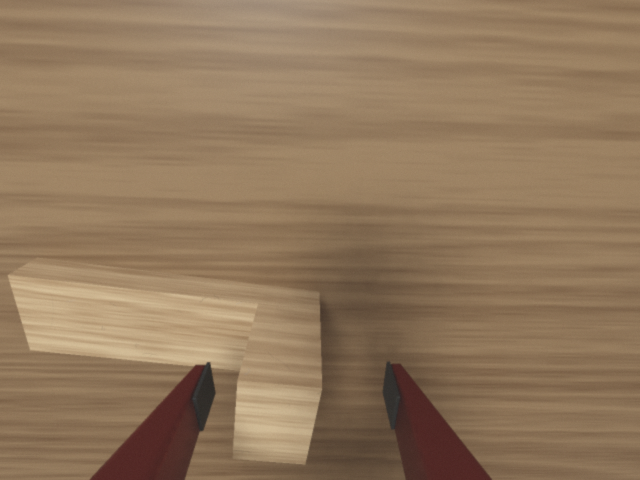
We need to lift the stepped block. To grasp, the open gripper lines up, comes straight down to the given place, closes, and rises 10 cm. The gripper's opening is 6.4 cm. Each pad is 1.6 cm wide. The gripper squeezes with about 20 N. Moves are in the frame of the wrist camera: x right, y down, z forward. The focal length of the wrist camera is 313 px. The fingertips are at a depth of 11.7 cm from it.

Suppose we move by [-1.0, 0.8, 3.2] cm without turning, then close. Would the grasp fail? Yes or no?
No
